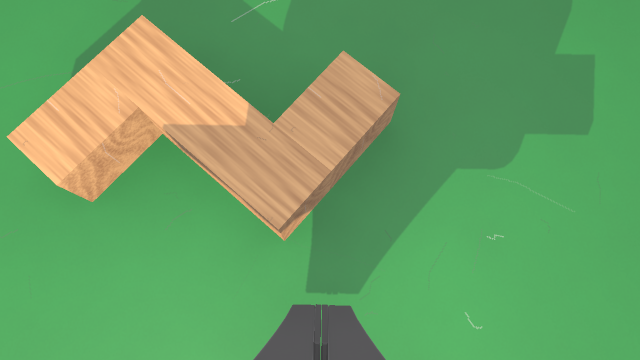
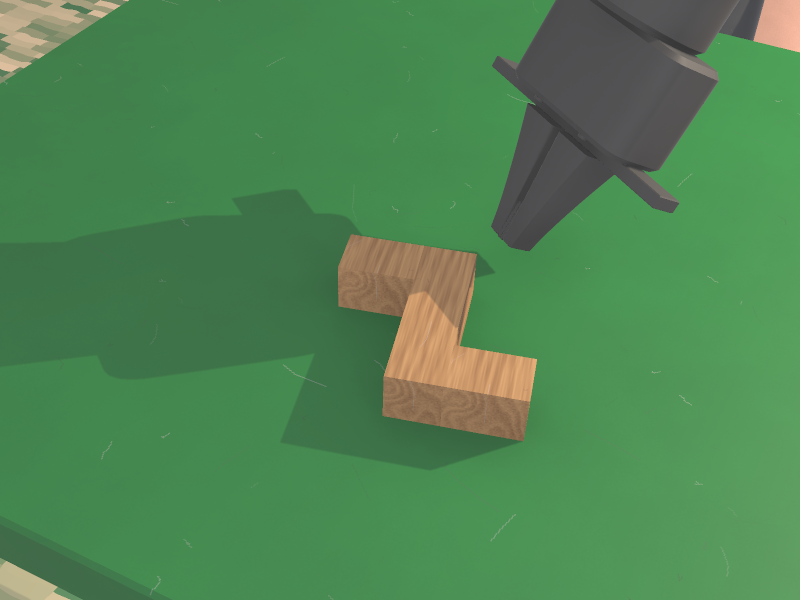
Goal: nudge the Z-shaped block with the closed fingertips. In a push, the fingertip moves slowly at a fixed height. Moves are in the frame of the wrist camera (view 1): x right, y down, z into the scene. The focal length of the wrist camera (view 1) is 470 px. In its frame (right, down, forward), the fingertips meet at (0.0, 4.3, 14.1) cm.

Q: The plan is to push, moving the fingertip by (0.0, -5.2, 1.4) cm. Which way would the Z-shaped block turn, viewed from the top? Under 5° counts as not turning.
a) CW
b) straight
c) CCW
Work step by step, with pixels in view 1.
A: The push goes from (321, 323) to (321, 154).
In view 1, it goes mostly up.
The center of mass is at (213, 128).
The push's line passes right of the center of mass.
Pushing up, right of the center of mass, turns it counterclockwise.
Answer: c
